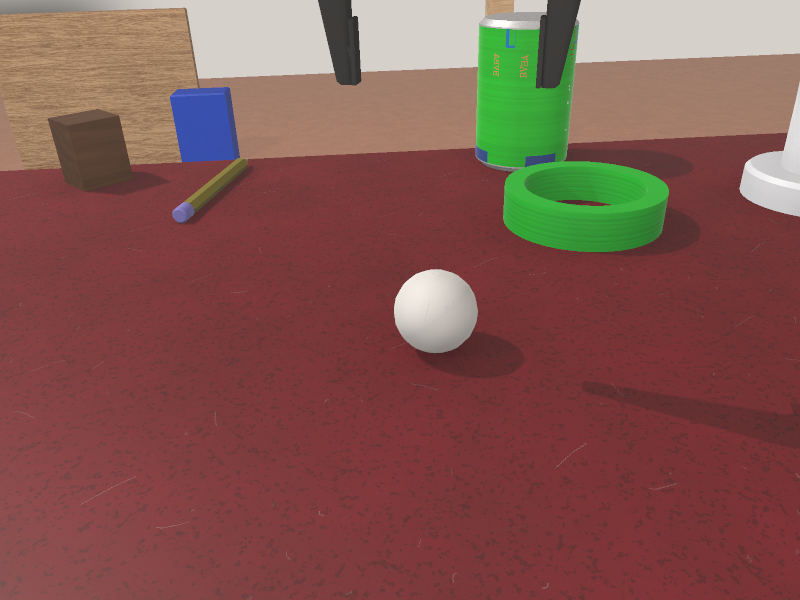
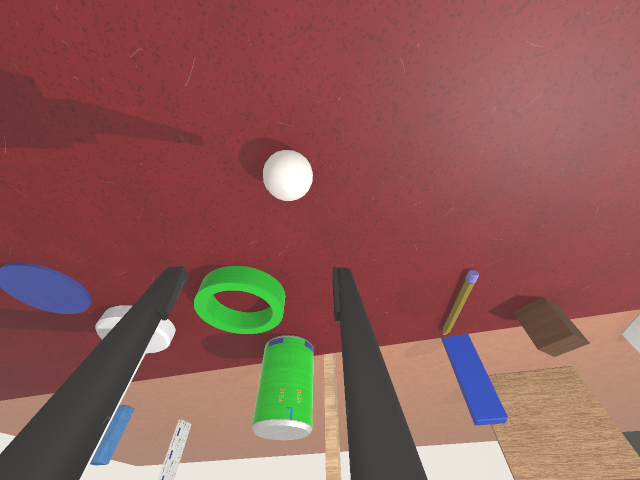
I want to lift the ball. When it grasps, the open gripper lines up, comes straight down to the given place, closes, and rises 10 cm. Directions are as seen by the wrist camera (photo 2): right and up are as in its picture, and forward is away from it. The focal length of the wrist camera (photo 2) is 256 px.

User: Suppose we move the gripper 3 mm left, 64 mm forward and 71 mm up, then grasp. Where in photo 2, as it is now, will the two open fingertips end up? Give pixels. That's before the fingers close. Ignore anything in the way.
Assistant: [230, 159] and [324, 160]

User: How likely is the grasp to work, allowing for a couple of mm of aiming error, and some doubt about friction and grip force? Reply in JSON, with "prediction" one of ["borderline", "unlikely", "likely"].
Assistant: {"prediction": "borderline"}

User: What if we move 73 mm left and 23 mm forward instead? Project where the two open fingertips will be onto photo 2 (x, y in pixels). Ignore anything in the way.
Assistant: [74, 265] and [196, 266]

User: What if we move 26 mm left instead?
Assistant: [130, 270] and [276, 271]

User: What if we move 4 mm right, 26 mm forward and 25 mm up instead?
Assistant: [218, 220] and [337, 221]

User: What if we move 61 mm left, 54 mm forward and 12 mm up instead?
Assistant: [137, 242] and [237, 242]
